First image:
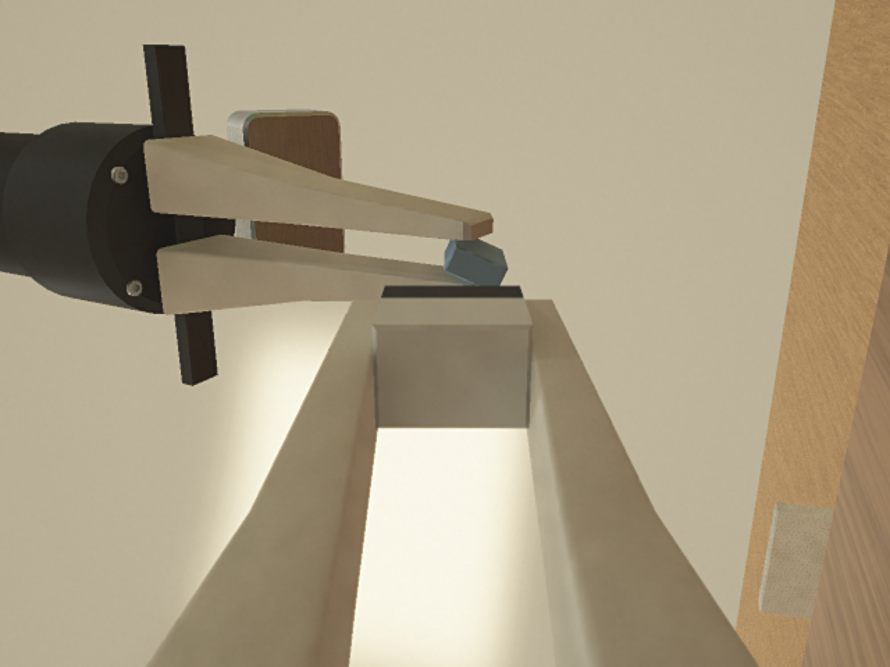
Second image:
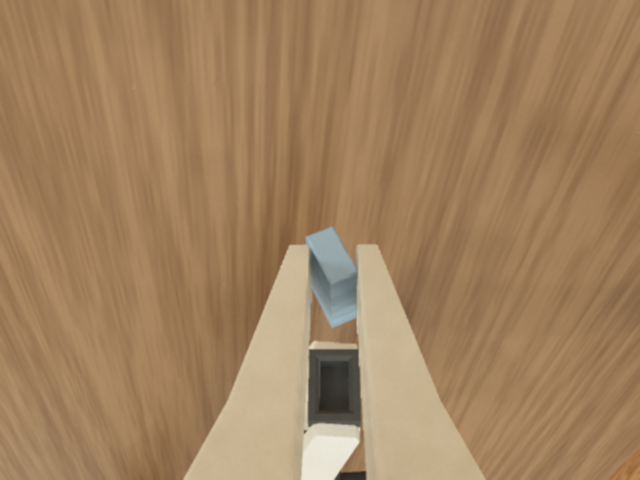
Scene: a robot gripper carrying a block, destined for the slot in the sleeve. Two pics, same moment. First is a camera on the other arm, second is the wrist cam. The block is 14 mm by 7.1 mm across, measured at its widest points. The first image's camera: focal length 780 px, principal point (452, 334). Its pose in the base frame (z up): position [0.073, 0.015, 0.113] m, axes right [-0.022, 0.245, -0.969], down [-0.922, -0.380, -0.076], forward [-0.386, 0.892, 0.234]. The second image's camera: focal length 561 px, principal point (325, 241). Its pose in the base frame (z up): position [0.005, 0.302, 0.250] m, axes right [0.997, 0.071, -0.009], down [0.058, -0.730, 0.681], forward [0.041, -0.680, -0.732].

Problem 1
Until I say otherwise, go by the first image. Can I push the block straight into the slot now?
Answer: No. Roll the block 24.5° clockwise, as seen from its back end. Move the block 6 mm left. Then push it straight in.

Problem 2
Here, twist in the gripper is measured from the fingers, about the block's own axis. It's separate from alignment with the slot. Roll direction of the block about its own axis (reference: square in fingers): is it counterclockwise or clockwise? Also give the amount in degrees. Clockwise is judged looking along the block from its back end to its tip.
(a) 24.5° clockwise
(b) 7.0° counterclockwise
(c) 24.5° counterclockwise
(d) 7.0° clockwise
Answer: c

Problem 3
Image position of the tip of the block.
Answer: (475, 270)

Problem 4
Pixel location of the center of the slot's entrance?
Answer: (452, 331)

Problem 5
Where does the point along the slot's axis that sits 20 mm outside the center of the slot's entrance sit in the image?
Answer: (452, 301)

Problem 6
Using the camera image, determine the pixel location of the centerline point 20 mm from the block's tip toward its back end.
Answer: (473, 253)

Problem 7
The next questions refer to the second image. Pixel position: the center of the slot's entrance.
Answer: (334, 383)

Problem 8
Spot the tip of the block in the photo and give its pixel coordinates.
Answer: (332, 301)

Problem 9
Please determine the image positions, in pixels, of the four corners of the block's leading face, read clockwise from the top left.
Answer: (312, 285), (333, 277), (354, 317), (332, 326)

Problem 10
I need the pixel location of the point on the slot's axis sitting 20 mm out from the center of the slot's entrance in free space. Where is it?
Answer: (334, 361)

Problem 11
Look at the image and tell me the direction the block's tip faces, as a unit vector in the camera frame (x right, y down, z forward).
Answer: [0.02, 0.54, 0.84]

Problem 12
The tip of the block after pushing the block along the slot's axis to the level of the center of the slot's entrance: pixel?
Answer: (333, 367)

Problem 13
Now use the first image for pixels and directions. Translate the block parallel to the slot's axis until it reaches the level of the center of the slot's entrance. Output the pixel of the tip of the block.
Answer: (483, 332)

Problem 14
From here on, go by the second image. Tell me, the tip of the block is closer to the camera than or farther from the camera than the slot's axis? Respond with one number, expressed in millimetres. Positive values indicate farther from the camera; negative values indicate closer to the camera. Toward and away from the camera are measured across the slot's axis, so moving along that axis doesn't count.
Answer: 6
